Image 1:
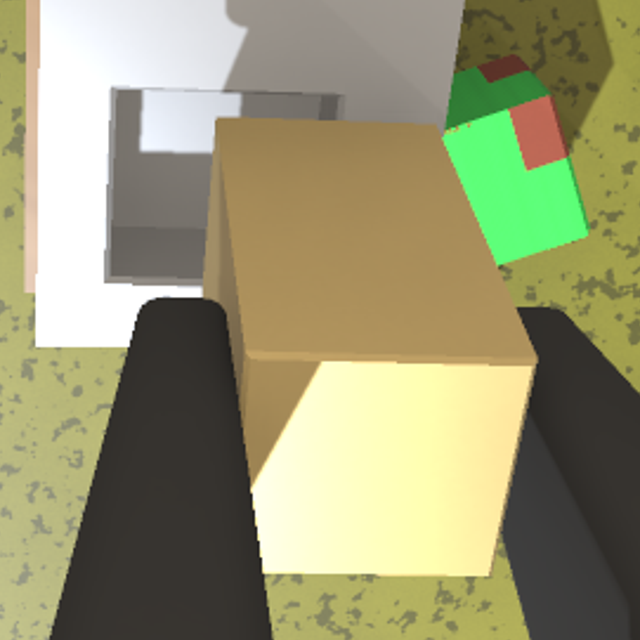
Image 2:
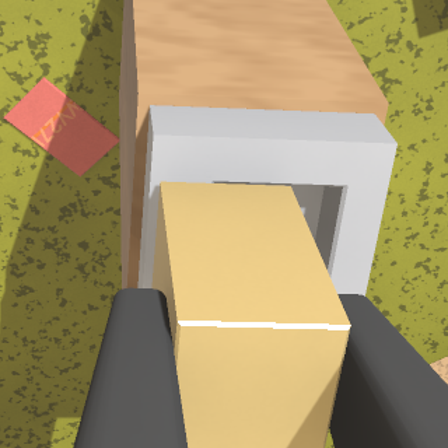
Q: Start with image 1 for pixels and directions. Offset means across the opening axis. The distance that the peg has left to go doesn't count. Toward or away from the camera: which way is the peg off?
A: Away from the camera
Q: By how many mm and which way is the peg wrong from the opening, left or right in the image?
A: 9 mm right
